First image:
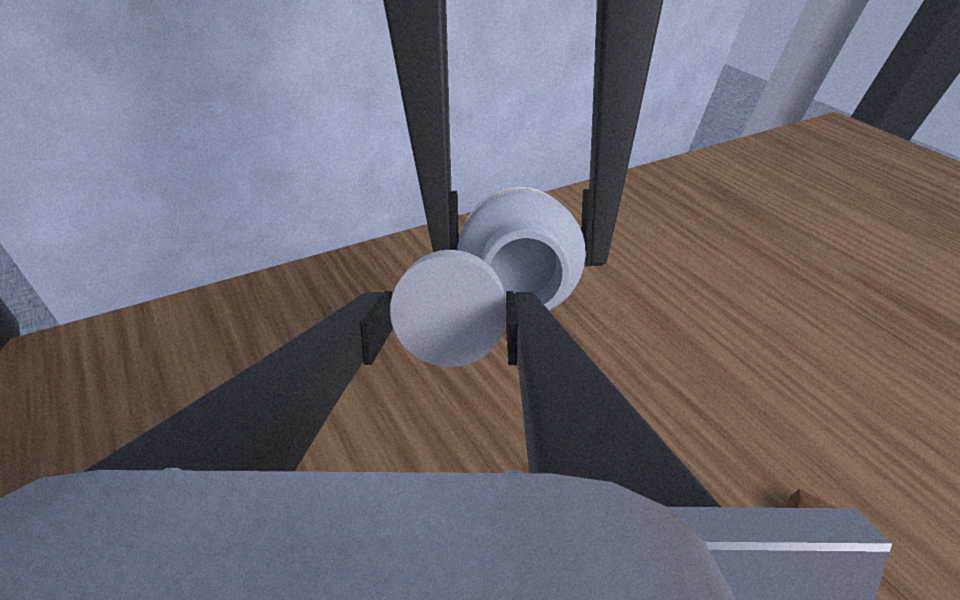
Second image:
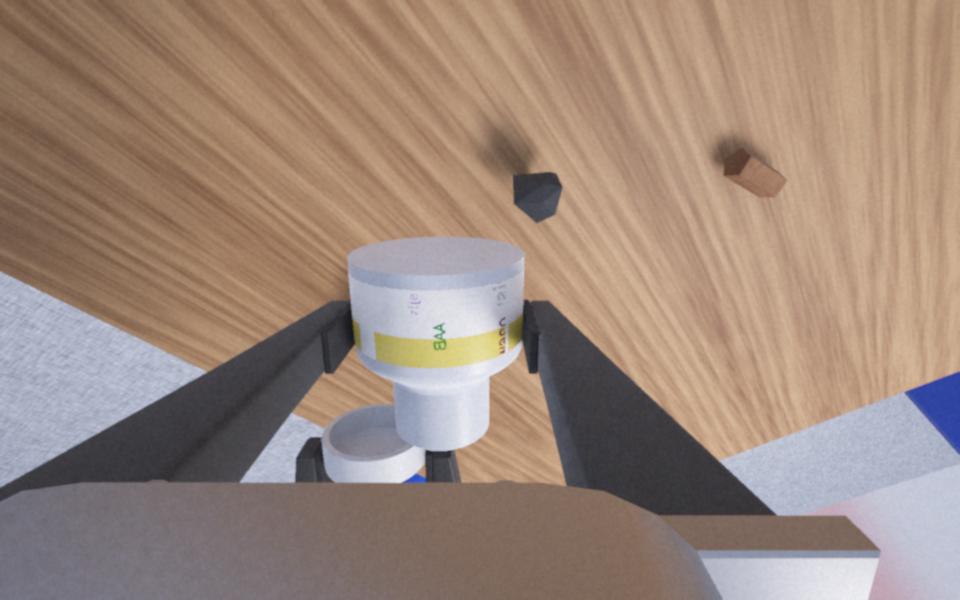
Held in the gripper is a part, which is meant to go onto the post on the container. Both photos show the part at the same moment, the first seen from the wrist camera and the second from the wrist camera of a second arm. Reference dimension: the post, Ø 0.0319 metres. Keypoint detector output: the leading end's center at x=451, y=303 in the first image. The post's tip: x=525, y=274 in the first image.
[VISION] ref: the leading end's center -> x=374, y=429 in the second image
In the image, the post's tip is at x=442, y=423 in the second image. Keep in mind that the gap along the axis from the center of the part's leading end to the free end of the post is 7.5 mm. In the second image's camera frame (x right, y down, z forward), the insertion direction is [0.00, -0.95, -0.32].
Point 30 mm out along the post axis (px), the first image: x=531, y=299
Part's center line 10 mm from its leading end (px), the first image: x=448, y=312
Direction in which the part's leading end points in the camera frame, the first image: [0.02, -0.30, 0.96]
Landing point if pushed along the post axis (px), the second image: x=373, y=411
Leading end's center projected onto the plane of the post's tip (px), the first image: x=453, y=297
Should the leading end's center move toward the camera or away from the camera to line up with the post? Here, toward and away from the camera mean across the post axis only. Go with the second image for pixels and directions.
Toward
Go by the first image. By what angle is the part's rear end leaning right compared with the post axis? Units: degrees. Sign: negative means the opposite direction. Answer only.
0
